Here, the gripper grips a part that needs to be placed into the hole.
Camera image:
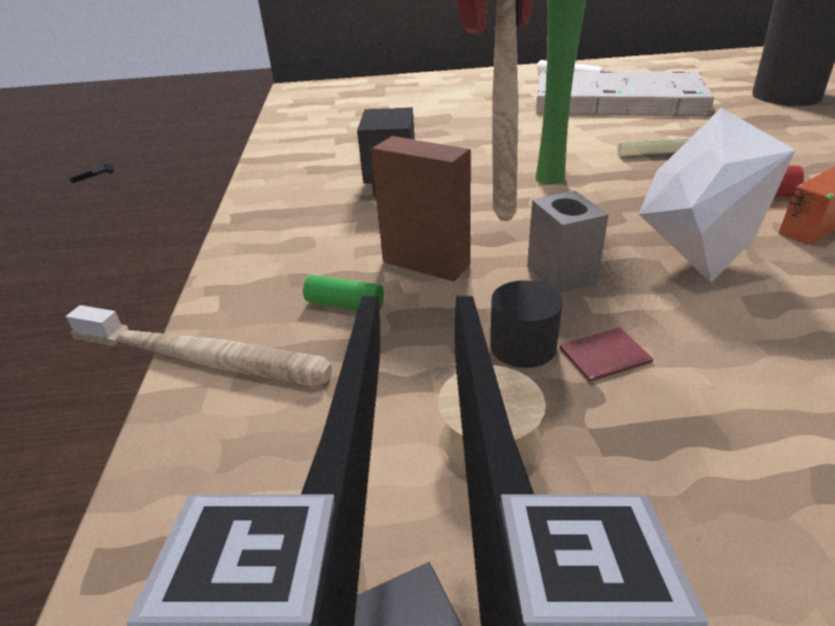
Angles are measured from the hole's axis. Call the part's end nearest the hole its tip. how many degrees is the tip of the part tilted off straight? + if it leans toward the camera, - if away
+3°

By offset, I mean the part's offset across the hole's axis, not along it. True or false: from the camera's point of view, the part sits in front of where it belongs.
True

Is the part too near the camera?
Yes

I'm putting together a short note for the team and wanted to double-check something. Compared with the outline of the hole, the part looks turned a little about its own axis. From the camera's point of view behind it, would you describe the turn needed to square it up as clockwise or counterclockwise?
Counterclockwise

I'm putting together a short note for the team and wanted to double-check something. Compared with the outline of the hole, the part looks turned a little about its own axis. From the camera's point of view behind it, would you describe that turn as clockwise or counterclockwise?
Clockwise

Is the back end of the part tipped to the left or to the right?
left

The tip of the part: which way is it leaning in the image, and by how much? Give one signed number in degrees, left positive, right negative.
-2°

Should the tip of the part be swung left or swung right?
It should be swung left.

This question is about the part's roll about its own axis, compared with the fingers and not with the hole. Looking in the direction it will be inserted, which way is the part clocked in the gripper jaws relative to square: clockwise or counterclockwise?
Clockwise

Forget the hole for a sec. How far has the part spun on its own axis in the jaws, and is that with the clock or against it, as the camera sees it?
21 degrees with the clock

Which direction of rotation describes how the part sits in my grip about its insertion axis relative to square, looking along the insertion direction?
Clockwise

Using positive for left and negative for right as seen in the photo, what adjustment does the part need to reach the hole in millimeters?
-30.3 mm
